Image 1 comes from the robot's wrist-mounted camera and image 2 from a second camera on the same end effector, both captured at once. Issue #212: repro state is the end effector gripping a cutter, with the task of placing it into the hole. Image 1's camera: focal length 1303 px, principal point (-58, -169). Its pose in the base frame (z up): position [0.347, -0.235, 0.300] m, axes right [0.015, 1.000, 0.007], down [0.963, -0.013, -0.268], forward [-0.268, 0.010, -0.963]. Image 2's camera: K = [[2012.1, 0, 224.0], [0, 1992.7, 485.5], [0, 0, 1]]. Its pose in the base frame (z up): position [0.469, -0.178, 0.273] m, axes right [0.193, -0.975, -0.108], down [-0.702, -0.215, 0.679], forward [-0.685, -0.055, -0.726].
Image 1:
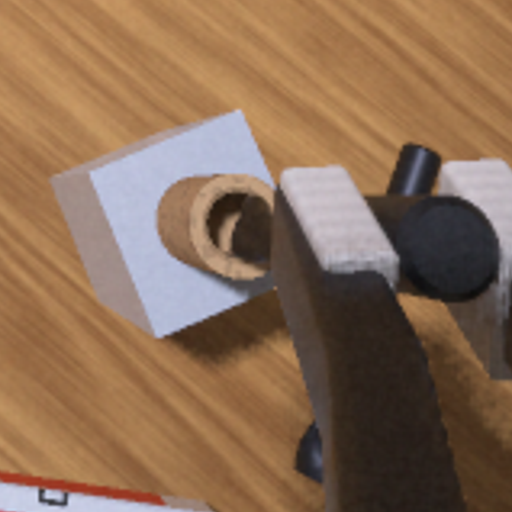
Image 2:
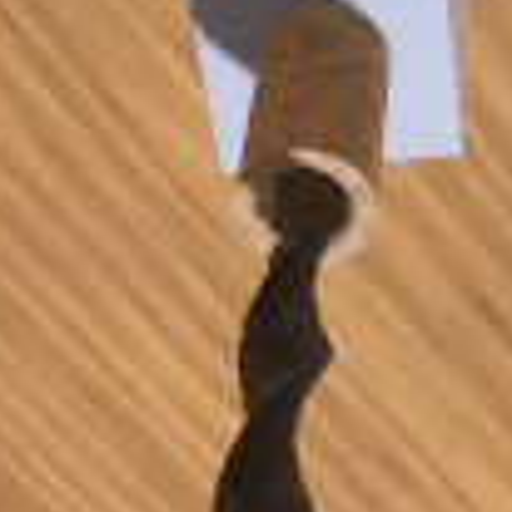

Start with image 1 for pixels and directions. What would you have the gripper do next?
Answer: It's lined up and straight, so push it straight in.
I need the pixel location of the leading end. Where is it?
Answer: (249, 227)
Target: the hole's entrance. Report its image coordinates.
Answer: (240, 225)
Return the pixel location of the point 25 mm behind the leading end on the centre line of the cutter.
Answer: (298, 232)
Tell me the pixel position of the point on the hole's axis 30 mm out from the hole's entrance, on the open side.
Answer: (296, 231)
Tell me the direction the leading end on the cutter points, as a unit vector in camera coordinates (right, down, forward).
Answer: [-0.01, 0.27, 0.96]
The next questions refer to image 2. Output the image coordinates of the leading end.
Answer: (300, 246)
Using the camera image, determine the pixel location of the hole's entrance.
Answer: (304, 210)
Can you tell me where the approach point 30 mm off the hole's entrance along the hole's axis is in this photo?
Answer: (277, 403)
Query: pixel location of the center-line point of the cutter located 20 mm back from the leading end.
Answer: (282, 376)
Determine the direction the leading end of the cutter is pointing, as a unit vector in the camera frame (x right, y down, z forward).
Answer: [0.11, -0.68, 0.73]
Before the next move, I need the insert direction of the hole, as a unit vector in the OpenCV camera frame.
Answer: [0.11, -0.68, 0.73]
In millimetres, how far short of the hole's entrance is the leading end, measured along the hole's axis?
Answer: 6 mm
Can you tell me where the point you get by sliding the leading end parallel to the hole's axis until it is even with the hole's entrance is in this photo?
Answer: (305, 209)
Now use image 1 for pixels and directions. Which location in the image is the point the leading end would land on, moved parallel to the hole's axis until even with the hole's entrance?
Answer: (239, 226)
